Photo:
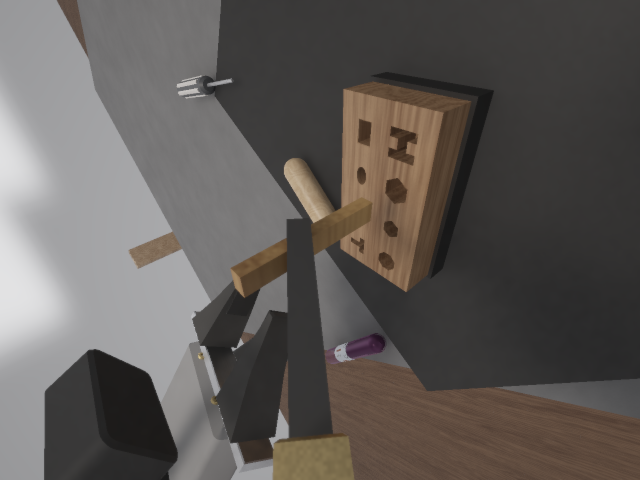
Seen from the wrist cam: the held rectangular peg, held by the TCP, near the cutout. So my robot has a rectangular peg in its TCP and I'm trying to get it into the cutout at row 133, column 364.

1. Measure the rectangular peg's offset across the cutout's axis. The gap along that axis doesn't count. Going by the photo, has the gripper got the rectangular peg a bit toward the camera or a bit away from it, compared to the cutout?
A bit toward the camera, 2.1 mm.

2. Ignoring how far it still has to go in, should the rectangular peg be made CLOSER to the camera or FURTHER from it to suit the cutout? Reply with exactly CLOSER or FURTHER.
FURTHER

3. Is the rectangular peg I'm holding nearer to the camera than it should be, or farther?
It's nearer than it should be.

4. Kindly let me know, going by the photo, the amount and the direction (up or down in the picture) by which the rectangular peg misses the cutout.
Down, 34.9 mm

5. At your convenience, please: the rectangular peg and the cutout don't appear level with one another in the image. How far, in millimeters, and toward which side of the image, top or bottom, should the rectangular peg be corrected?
Toward the top, 34.9 mm
